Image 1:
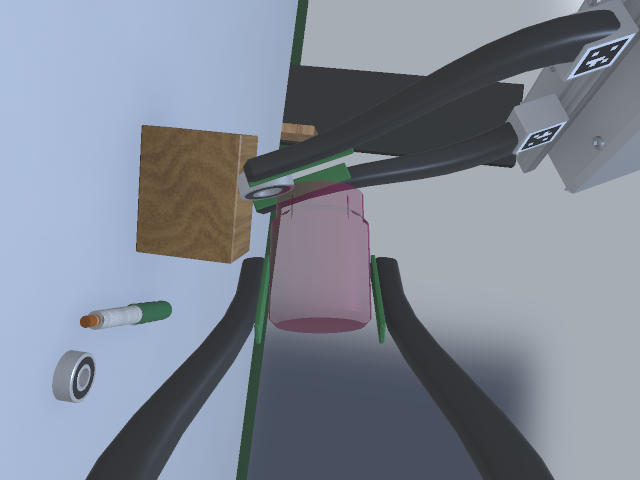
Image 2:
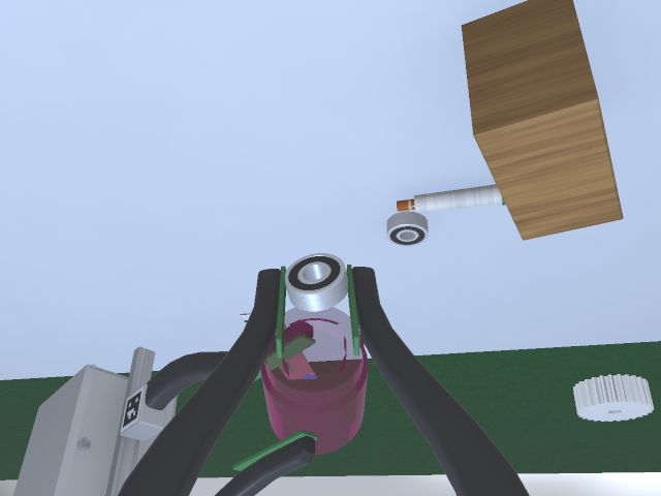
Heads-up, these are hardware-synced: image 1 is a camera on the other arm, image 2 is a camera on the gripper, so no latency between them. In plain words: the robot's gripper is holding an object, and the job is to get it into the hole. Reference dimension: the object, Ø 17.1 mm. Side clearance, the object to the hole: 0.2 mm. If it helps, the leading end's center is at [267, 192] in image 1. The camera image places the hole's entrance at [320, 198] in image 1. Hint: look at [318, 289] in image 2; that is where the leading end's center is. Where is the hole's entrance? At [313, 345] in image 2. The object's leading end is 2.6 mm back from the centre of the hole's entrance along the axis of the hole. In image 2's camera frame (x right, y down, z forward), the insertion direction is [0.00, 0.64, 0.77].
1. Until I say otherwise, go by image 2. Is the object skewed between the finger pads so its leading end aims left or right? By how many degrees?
11° right

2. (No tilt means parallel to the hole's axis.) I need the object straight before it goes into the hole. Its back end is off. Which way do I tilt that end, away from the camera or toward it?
Toward the camera.

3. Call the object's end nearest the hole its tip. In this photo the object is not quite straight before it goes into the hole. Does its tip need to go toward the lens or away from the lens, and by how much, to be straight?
Away from the lens, 13°

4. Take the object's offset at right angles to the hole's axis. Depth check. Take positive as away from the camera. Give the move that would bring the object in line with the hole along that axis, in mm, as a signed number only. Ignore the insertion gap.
-16.3

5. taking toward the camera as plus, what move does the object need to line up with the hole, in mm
+16.3 mm

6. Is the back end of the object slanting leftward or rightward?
It slants leftward.
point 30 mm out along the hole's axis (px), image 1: [320, 112]
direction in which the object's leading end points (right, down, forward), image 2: [0.19, 0.78, 0.60]
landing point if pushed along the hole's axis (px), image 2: [319, 295]
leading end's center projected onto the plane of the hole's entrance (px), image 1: [267, 200]

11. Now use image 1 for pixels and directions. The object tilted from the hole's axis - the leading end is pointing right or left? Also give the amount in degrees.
13° right

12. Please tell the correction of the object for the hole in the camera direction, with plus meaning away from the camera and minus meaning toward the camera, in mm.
-2.5 mm

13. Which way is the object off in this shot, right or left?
It's off to the left.

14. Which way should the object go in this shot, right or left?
It should go right.
